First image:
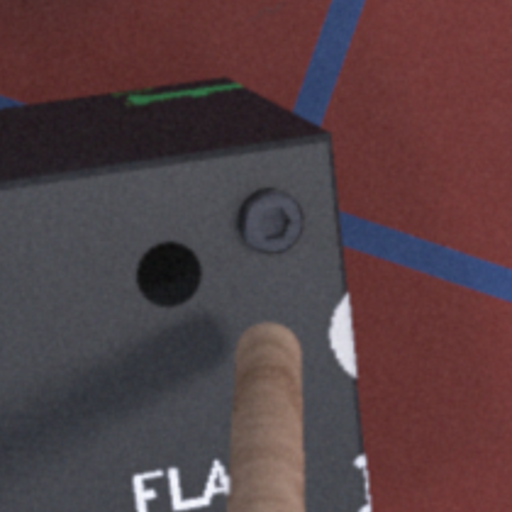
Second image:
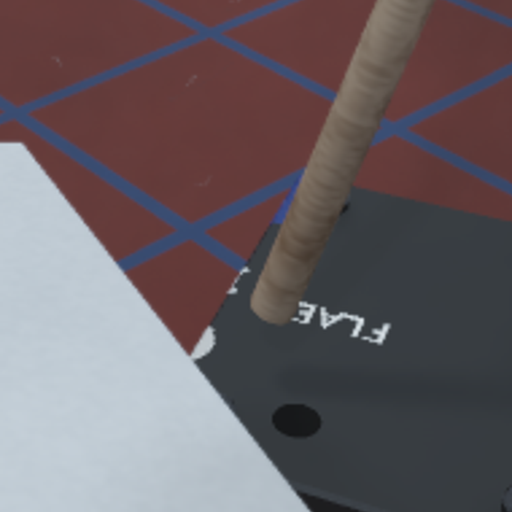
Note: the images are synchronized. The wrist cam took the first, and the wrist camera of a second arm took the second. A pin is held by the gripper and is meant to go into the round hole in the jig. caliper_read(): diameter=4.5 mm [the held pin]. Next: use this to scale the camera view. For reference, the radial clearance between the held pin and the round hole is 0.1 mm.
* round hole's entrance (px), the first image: (169, 274)
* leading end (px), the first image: (268, 353)
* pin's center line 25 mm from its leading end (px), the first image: (265, 498)
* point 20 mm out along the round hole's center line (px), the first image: (237, 339)
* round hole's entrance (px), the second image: (296, 420)
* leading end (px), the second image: (272, 308)
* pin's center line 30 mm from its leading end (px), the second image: (380, 59)
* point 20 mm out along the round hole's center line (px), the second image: (306, 257)
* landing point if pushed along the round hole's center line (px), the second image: (268, 380)
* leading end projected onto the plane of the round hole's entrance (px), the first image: (235, 323)
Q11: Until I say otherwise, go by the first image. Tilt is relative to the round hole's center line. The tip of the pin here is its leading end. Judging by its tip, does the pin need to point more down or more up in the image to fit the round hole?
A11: down
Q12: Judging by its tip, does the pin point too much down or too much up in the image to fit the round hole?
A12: up
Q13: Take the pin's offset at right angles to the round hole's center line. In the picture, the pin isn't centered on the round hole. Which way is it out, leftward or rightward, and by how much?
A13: Rightward, 5 mm
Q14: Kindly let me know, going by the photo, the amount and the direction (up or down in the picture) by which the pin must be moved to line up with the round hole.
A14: Up, 4 mm
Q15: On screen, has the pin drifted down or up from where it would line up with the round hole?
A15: Down
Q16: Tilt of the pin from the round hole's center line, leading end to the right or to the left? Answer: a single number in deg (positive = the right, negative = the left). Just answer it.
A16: 15
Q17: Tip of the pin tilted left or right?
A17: Right
